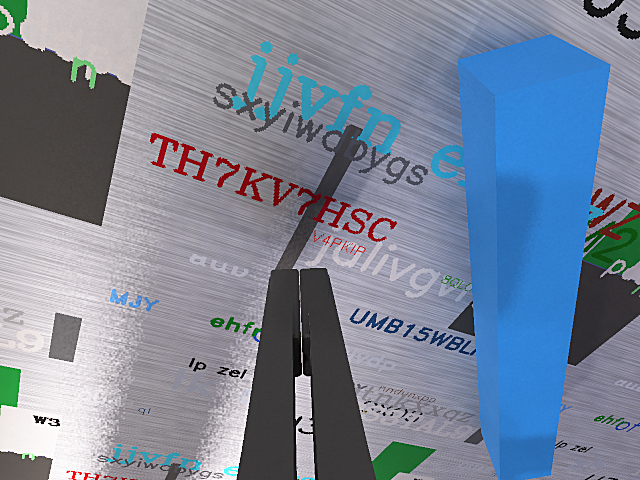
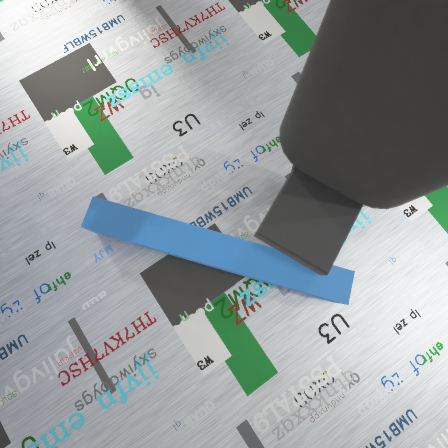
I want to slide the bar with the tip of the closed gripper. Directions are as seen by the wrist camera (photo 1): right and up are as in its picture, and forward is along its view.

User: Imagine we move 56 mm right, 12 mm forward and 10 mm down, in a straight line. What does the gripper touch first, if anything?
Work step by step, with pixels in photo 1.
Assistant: Path of the gripper's tip: (299, 288) to (499, 319)
Height above the table: 14 mm to 14 mm
After 45 mm, a finger hits the bar at (498, 315).
Answer: The bar
